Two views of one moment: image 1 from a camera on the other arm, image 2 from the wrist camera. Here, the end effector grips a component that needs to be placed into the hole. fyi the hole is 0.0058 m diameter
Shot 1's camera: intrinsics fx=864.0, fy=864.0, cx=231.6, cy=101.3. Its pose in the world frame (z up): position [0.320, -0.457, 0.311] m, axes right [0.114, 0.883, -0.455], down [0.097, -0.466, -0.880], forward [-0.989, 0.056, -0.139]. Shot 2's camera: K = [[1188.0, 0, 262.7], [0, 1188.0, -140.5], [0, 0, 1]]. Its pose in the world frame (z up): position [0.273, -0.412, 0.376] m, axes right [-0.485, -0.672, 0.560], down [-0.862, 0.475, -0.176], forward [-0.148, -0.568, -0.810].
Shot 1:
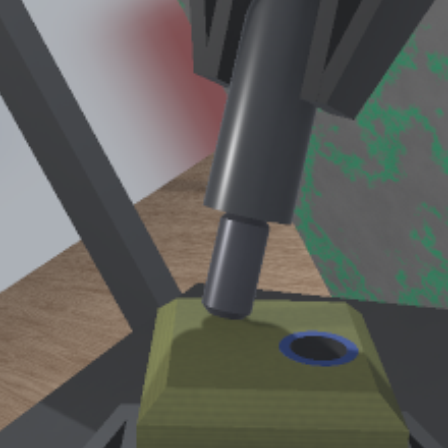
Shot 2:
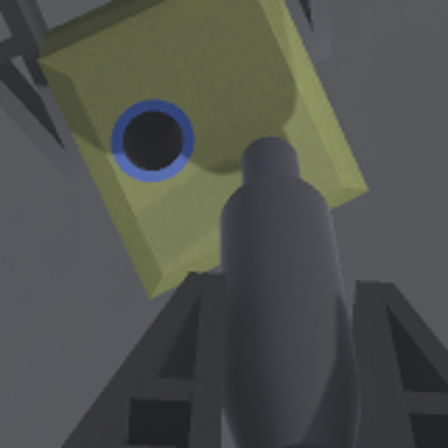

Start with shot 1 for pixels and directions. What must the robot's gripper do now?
Tilt the component's back end 10° to the left and 13° nearer to the camera, pivoting on its tip. Move the component 10 mm to the right and 6 mm nearer to the camera. Then slide it straight in.
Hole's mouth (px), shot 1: (318, 348)
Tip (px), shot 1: (224, 314)
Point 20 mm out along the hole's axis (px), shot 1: (328, 153)
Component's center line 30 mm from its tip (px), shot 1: (284, 44)
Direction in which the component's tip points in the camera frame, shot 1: [-0.22, 0.97, -0.07]
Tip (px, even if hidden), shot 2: (269, 157)
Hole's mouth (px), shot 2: (152, 140)
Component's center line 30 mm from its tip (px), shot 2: (290, 378)
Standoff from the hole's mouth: 1 mm
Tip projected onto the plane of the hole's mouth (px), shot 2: (268, 155)
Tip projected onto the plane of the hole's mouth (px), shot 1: (224, 320)
